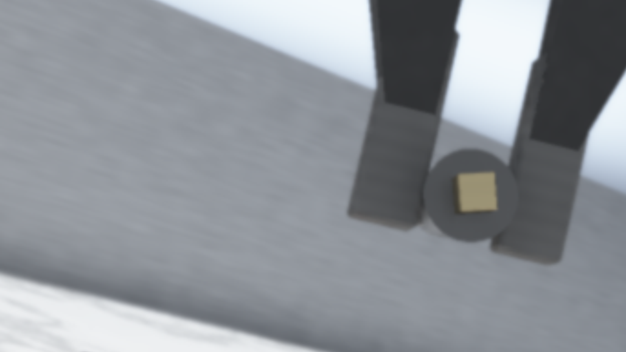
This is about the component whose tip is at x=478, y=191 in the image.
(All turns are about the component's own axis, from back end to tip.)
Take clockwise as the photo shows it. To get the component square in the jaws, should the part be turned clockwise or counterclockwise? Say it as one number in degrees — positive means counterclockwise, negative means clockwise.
-17

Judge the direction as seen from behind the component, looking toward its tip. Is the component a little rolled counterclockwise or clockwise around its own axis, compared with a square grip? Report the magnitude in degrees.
clockwise, 17 deg

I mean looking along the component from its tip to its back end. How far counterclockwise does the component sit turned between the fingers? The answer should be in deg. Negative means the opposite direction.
17
